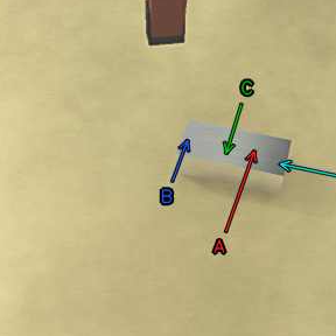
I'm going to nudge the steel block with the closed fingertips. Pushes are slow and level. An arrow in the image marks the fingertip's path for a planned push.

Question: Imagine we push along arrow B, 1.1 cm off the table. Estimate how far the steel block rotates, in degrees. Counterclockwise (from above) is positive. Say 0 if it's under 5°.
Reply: -33

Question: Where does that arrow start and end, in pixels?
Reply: From [172, 181] to [187, 140]
